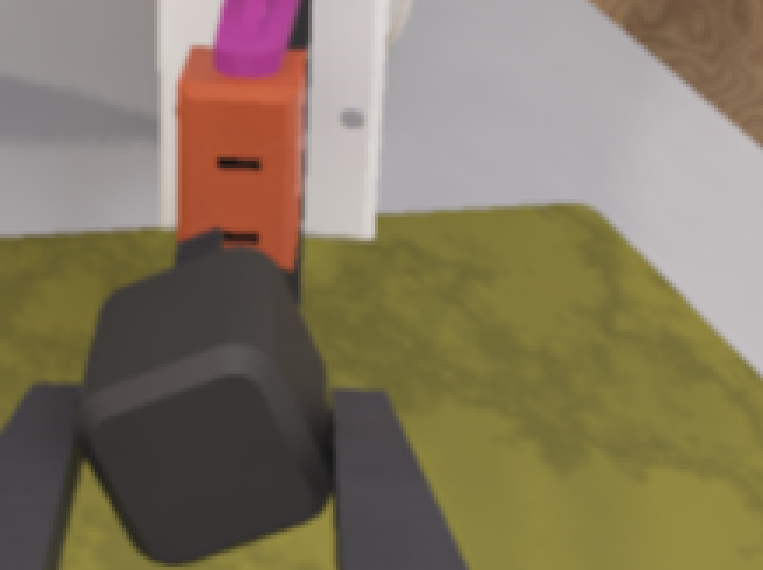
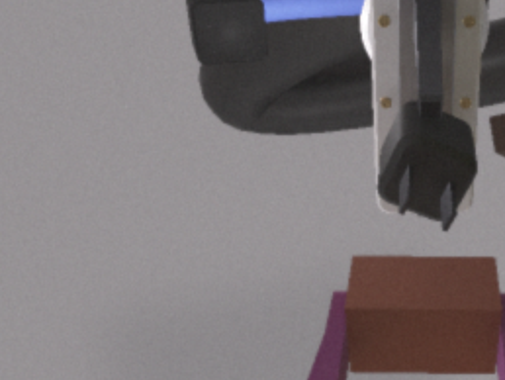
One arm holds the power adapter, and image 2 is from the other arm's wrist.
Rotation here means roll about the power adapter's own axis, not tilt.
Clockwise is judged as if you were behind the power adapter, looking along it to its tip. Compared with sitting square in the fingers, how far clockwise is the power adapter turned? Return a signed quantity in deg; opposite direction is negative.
-24

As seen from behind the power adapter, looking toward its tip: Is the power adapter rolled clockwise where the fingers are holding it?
No

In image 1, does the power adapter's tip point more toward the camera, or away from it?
Away

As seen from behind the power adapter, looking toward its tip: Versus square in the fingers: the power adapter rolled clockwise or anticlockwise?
Anticlockwise
